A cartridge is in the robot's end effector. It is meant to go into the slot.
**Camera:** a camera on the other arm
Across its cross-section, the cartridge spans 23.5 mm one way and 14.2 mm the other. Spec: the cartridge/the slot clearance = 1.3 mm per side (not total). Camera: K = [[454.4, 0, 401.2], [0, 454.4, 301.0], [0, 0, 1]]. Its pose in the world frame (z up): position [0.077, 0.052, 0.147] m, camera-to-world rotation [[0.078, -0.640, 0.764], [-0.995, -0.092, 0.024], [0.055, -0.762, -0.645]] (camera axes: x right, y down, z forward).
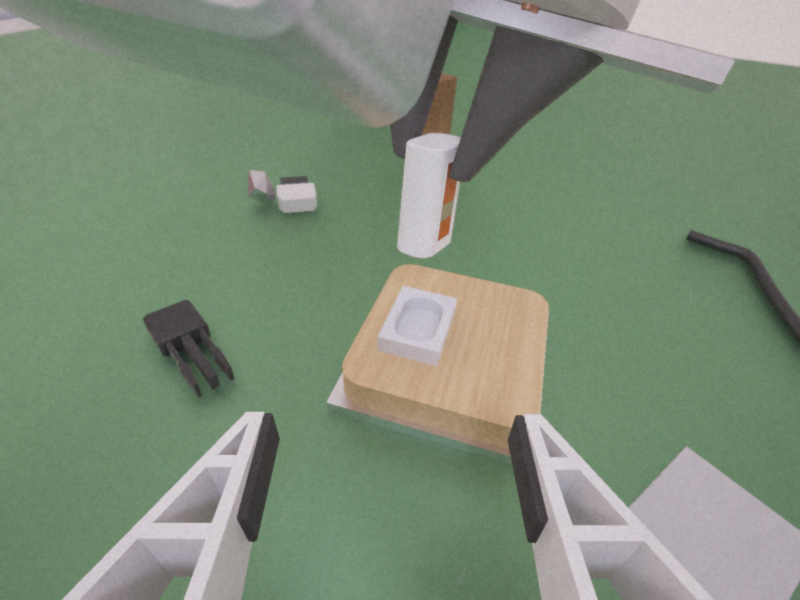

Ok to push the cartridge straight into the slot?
Not yet. Swing the cartridge's tail end 8° toward the viewer, pivoting on its tip. Roll it 15° anticlockwise, as seen from its tail end. Shift the cartridge 1.1 mm to the right and 5.2 mm toward the viewer. Then push it straight in.

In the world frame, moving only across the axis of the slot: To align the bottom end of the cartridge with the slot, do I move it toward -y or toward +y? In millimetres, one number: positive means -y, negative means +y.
1.0

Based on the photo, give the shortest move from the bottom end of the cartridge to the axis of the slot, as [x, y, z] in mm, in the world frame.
[-5.2, -1.0, 0.0]

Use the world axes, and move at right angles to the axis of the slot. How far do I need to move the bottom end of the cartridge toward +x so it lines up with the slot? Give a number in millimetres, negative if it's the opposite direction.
-5.2

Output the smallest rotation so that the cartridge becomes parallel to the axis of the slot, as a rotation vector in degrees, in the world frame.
[-1, -8, 0]

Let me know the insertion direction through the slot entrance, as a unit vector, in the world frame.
[0.00, 0.00, -1.00]
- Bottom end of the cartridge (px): (424, 244)
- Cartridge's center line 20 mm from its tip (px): (430, 192)
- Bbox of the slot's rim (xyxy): [394, 296, 443, 339]
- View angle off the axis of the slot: 48°
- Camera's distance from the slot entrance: 18.4 cm
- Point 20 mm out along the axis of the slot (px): (423, 277)
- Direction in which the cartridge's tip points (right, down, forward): [-0.09, 0.84, 0.53]
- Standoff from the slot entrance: 31.0 mm
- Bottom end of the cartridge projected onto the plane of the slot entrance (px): (417, 307)
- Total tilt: 8°
